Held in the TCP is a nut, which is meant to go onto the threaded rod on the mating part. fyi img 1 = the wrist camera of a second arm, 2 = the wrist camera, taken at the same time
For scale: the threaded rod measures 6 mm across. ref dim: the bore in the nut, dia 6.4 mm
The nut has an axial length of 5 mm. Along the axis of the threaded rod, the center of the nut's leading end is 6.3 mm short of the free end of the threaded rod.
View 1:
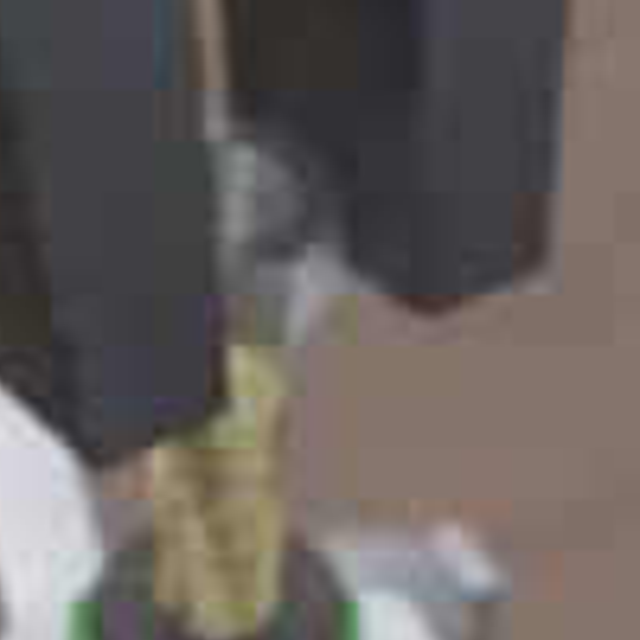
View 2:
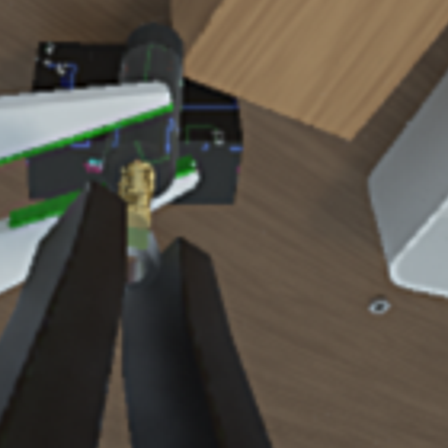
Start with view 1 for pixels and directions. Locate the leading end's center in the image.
(219, 279)

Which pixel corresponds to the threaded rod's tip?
(219, 383)

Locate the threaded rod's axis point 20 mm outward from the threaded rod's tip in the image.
(222, 23)

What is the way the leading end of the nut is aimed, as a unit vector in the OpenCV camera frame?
[-0.05, 0.66, 0.75]

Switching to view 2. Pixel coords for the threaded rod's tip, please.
(131, 224)

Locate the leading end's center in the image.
(128, 247)

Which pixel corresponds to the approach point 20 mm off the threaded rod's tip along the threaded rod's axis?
(120, 304)

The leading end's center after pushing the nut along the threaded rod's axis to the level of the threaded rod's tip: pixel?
(131, 223)

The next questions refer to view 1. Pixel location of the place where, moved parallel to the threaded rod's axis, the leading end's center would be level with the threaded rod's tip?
(219, 383)

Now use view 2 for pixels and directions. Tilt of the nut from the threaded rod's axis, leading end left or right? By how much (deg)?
1 deg right

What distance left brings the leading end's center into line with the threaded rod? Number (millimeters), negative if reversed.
0.0

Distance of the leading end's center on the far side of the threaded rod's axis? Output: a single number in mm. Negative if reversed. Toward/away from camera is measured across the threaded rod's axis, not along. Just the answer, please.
0.0
